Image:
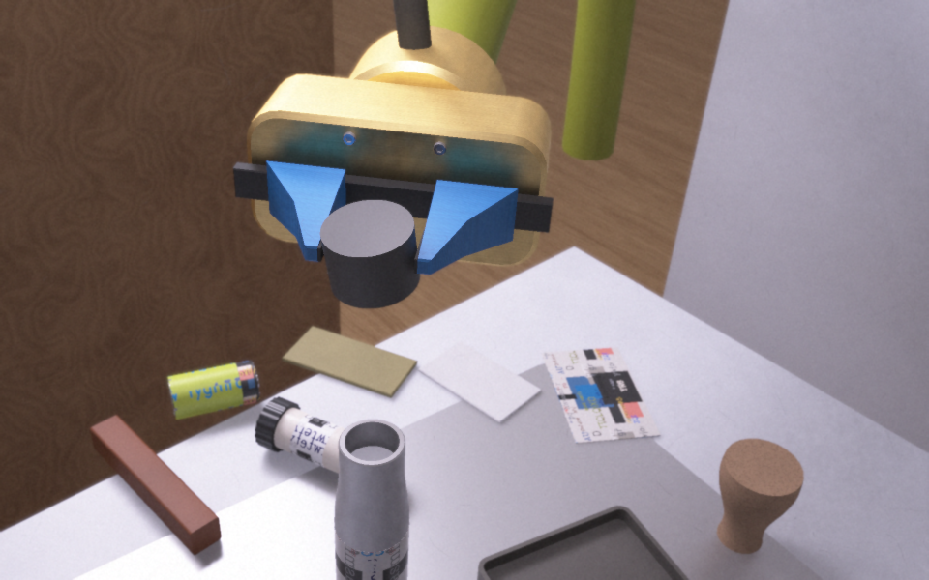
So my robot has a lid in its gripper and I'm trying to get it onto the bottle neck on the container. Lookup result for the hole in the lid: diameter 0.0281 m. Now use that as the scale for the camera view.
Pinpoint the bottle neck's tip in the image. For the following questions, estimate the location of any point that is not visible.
(372, 441)
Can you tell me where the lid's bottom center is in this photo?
(375, 279)
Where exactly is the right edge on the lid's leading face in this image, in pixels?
(420, 275)
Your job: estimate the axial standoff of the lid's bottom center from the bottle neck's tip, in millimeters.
75.8 mm
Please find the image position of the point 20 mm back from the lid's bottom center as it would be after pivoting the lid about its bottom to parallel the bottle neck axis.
(375, 231)
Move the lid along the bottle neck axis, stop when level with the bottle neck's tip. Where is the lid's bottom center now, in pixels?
(374, 433)
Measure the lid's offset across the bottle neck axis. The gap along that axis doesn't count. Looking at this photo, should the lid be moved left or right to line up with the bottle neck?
It should be moved left.
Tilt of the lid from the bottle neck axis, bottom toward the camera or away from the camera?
away
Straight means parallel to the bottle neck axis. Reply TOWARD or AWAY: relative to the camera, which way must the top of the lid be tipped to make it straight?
AWAY
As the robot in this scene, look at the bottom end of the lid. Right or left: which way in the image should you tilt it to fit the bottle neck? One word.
left
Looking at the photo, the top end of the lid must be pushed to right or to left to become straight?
right
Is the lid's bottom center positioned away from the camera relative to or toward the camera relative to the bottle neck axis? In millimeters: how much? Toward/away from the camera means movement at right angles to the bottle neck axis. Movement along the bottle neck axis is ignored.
away, 4.3 mm
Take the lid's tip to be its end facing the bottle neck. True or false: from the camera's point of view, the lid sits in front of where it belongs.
False
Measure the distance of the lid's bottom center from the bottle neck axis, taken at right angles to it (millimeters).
4.4 mm
